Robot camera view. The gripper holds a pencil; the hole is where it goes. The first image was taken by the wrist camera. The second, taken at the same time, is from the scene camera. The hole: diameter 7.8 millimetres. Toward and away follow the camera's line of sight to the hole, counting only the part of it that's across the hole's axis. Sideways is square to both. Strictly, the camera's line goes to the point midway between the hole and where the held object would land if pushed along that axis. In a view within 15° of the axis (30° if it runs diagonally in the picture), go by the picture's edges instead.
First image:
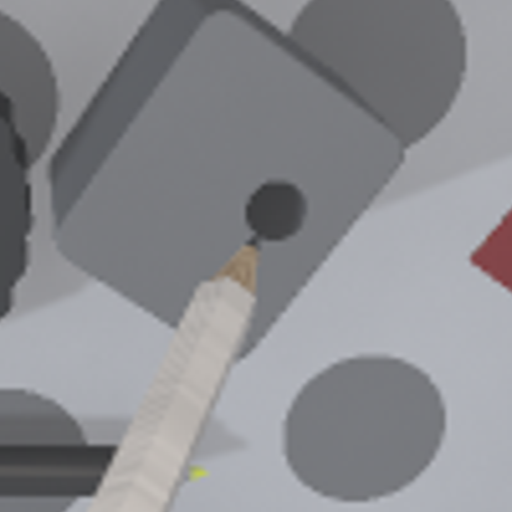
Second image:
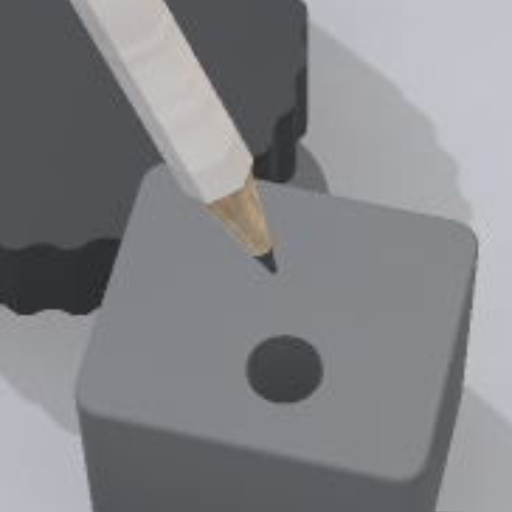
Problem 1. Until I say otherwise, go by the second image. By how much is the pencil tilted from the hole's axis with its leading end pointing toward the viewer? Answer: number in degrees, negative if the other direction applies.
16.8
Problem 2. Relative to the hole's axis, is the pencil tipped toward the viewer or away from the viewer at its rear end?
away
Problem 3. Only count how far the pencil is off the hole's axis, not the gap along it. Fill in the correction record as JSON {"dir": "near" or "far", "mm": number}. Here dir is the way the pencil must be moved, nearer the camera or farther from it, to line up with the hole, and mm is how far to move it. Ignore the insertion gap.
{"dir": "near", "mm": 4.5}
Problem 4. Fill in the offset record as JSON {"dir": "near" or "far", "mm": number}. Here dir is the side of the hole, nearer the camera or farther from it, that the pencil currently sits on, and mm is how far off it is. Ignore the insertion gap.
{"dir": "far", "mm": 4.5}
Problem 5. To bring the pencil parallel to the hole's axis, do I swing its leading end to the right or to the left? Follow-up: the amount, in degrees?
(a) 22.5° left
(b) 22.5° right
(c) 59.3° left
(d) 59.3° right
a
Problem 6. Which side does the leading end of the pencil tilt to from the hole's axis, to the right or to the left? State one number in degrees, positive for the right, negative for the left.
22.5
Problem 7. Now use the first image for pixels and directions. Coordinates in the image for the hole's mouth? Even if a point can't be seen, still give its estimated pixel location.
(276, 211)
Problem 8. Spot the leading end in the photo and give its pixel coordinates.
(256, 237)
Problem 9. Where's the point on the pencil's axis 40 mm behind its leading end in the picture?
(152, 461)
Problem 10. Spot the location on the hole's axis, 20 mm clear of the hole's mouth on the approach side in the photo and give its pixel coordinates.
(307, 265)
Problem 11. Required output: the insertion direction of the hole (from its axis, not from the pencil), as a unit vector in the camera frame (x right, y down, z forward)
[-0.06, -0.47, 0.88]
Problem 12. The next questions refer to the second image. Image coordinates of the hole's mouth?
(284, 369)
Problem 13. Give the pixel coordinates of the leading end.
(274, 271)
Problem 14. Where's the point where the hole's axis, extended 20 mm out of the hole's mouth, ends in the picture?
(284, 269)
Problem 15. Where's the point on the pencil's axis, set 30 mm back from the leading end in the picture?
(145, 49)
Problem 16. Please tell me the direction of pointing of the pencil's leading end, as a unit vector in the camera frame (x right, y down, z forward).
[0.38, 0.71, 0.59]
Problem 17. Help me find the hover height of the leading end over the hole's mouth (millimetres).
12.0 mm
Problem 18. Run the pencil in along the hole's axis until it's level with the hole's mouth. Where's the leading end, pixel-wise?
(274, 330)
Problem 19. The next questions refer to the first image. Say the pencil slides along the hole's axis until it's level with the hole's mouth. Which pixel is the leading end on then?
(241, 206)
